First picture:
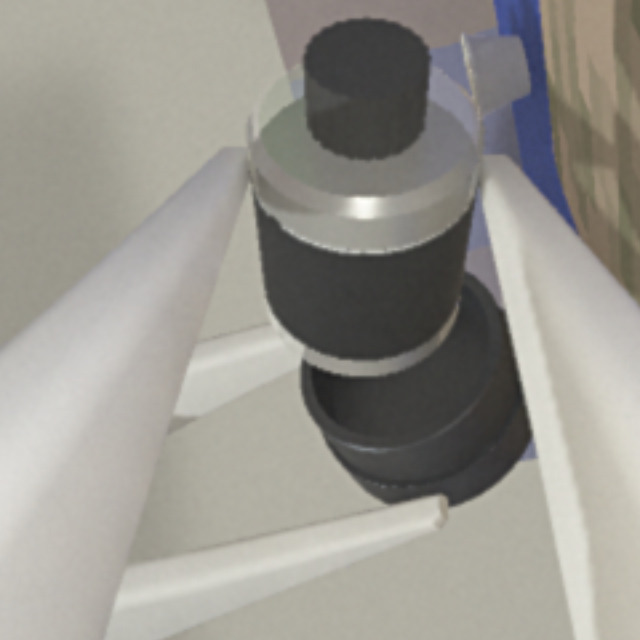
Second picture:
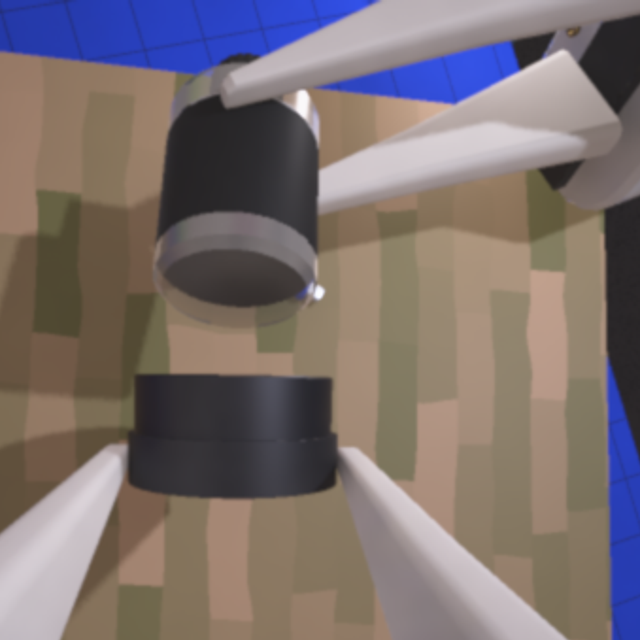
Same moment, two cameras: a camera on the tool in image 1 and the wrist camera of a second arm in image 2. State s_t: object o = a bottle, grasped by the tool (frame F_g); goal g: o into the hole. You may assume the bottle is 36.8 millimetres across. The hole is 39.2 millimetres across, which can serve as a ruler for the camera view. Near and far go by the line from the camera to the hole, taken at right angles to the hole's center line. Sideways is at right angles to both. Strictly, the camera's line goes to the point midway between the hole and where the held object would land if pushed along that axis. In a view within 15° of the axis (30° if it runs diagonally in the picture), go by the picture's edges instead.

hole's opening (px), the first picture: [397, 347]
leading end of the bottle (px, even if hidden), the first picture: [362, 296]
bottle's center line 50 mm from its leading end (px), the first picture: [366, 104]
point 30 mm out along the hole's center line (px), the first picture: [339, 260]
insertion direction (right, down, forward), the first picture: [0.37, 0.67, 0.64]
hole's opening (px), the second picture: [234, 375]
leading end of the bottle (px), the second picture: [234, 293]
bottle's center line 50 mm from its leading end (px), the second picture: [245, 115]
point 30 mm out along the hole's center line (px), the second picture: [235, 240]
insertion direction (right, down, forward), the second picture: [-0.02, 0.99, 0.11]
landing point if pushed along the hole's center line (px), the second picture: [233, 375]
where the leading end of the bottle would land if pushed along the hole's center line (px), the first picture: [396, 347]

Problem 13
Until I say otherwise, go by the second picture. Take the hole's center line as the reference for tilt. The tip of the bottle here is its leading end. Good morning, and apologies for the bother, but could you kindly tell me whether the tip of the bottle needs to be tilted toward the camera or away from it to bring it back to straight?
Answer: Away

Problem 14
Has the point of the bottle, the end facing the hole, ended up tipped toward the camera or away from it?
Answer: Toward the camera

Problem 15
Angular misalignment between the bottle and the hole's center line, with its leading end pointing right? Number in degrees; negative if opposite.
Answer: -2

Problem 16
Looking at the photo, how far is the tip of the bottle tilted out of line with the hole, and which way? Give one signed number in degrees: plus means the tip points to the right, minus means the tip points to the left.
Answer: -2°

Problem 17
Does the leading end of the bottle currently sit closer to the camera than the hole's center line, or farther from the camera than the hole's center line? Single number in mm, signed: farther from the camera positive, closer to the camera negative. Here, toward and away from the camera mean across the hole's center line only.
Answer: -0.2

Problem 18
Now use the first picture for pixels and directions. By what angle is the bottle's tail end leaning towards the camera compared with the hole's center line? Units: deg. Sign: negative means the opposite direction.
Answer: 14

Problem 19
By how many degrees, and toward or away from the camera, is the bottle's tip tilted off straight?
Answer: 14 degrees, away from the camera.
